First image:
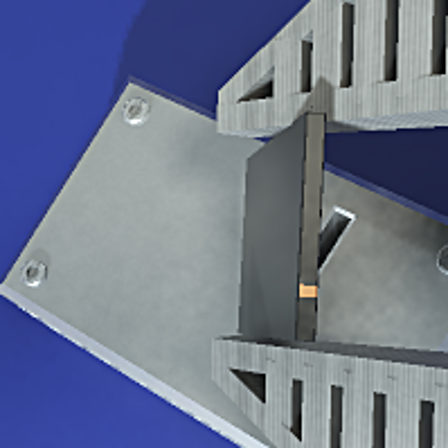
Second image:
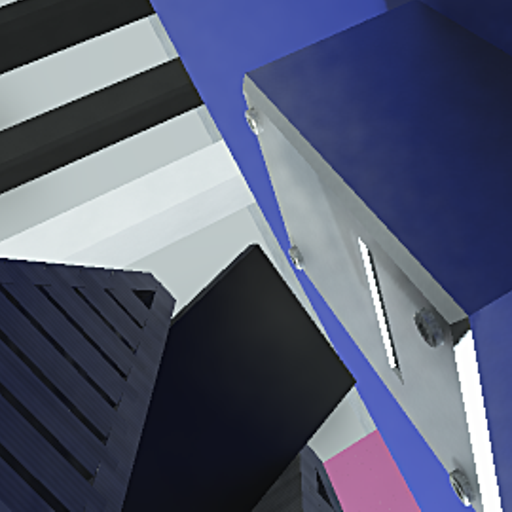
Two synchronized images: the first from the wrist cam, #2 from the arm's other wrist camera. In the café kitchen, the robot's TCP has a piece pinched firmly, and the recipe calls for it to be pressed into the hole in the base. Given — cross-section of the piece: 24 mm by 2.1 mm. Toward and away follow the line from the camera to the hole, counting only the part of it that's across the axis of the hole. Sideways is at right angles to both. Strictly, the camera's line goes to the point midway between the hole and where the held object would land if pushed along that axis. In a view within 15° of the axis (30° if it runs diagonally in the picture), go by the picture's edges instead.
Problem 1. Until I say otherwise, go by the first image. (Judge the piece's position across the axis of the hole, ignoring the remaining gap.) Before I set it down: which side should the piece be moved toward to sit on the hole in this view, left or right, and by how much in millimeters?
Right, 4 millimeters
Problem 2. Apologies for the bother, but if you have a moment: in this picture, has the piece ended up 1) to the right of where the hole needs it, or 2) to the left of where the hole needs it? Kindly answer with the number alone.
2
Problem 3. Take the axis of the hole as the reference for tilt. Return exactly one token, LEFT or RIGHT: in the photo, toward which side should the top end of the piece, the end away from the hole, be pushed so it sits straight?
LEFT
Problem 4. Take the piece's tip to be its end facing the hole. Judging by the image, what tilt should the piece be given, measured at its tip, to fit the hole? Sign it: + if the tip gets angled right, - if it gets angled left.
12°
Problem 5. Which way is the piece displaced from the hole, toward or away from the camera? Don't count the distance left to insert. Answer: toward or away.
away
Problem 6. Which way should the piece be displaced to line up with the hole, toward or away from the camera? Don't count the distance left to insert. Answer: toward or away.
toward
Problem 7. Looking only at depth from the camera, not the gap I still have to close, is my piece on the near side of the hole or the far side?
It's on the far side.
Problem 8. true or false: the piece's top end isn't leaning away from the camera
true
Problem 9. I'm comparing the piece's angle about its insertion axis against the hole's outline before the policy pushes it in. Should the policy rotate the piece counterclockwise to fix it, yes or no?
No.
